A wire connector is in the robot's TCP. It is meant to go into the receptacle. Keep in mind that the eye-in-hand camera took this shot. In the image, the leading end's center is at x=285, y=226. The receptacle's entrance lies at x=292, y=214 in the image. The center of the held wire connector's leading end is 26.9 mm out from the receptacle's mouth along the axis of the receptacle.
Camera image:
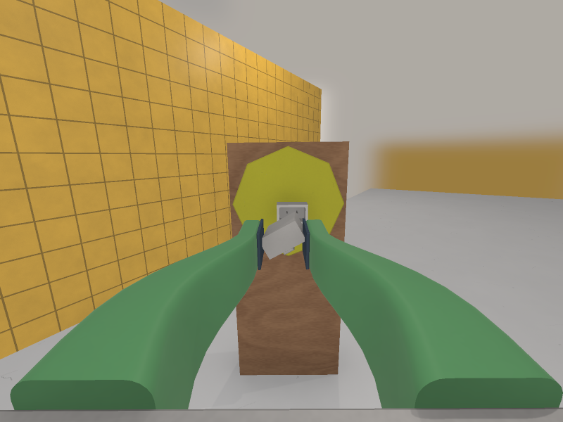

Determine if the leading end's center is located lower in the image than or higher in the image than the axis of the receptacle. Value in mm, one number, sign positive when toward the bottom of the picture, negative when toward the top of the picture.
-0.6

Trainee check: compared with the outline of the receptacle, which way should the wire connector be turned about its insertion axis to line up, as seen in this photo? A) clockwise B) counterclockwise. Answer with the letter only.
A

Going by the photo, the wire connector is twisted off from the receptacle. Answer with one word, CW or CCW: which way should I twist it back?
CW

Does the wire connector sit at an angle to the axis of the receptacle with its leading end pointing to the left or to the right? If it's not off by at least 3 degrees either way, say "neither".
Right

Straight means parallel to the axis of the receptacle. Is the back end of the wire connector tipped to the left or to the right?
left

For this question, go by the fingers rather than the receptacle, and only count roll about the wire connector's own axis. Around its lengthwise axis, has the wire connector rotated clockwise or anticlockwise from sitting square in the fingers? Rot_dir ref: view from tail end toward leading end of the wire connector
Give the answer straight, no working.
Anticlockwise
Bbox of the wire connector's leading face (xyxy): [267, 211, 303, 241]
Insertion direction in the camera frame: [0.00, -0.22, 0.98]
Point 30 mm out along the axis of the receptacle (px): x=294, y=229
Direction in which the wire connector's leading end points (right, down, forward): [0.08, -0.19, 0.98]
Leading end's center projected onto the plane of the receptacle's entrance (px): x=285, y=213
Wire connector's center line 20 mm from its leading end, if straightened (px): x=286, y=240
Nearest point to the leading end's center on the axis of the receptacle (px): x=294, y=227
